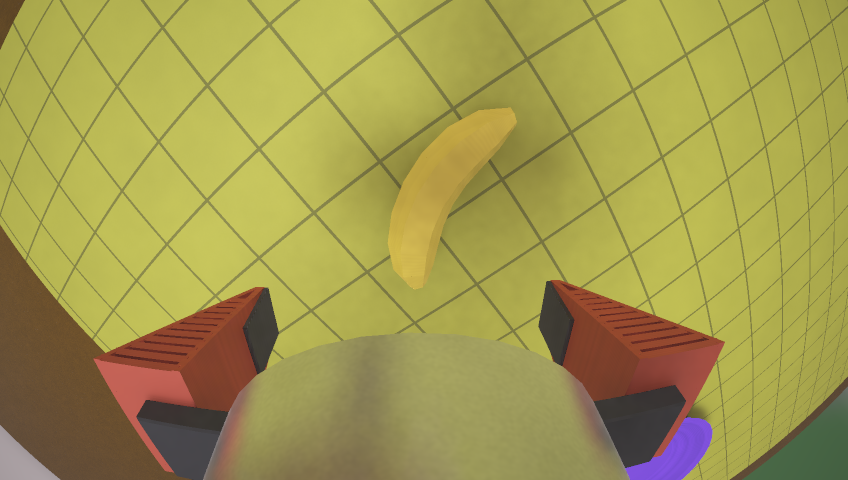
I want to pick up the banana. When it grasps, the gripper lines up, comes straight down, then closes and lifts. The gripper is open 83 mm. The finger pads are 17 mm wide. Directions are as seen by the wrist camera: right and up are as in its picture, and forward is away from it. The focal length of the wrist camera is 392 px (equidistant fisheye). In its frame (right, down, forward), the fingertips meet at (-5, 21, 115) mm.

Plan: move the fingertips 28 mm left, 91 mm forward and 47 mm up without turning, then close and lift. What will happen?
A finger hits the banana on the way in.

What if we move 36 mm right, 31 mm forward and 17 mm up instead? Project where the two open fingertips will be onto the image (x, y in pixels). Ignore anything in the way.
(396, 252) and (603, 246)

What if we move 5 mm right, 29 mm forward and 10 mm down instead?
(316, 322) and (532, 316)

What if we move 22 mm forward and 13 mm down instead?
(297, 335) and (523, 329)
